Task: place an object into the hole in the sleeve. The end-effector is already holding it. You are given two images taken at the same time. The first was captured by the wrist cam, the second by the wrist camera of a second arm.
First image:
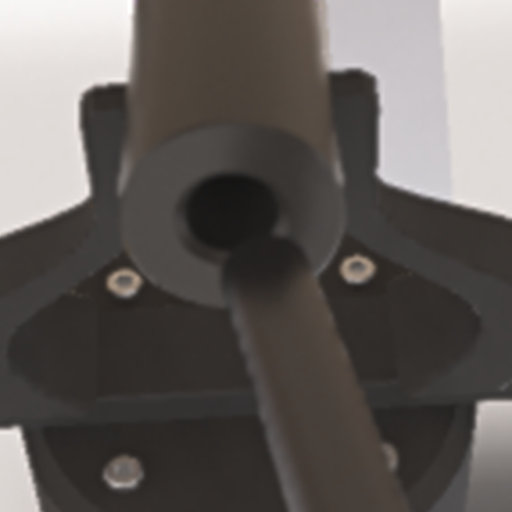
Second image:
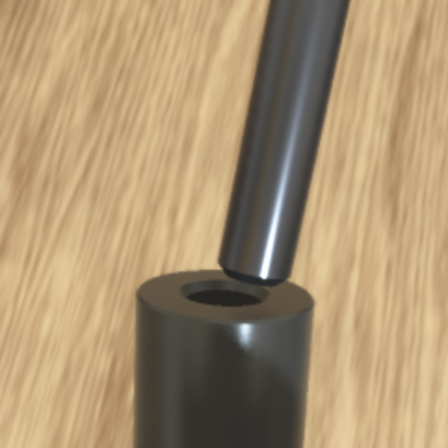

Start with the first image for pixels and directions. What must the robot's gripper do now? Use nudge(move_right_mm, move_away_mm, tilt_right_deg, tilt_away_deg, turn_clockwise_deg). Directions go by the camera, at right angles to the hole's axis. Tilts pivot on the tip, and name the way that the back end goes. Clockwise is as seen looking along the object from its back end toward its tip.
nudge(-2.9, -4.0, -9, 3, 0)
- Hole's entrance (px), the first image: (232, 219)
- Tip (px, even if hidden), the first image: (262, 267)
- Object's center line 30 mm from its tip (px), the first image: (326, 448)
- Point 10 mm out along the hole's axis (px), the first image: (234, 277)
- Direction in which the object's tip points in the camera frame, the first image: [-0.17, -0.53, 0.83]
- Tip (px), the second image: (251, 279)
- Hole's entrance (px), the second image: (224, 292)
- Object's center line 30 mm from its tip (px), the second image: (302, 35)
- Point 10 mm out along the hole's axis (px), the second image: (227, 217)
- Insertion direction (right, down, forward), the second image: [-0.01, 0.97, 0.25]
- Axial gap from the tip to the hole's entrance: 3.0 mm
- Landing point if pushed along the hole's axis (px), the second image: (250, 302)
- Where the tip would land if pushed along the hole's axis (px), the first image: (261, 250)
